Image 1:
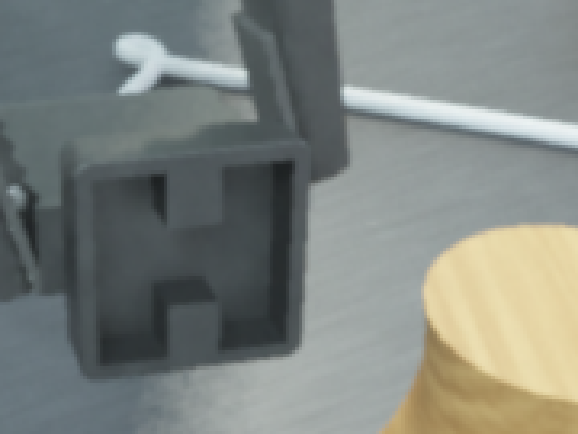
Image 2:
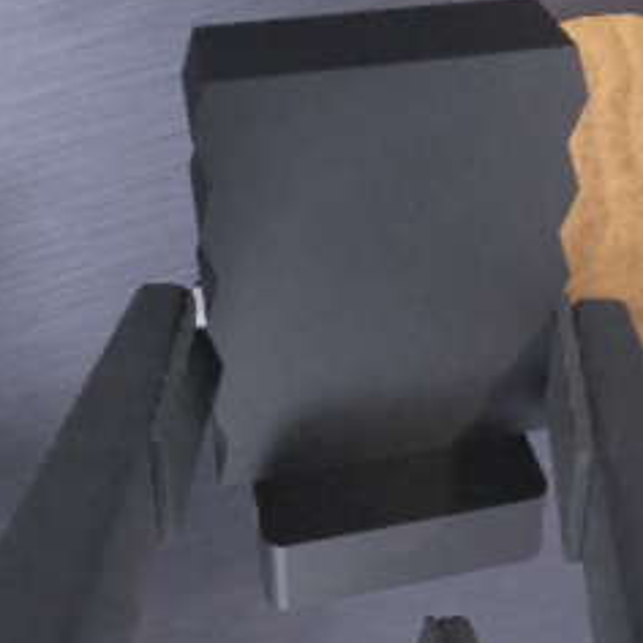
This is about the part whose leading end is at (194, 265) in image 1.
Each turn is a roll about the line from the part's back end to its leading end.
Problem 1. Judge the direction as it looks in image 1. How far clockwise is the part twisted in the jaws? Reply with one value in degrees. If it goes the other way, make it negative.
16

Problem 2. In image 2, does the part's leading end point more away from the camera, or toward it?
away
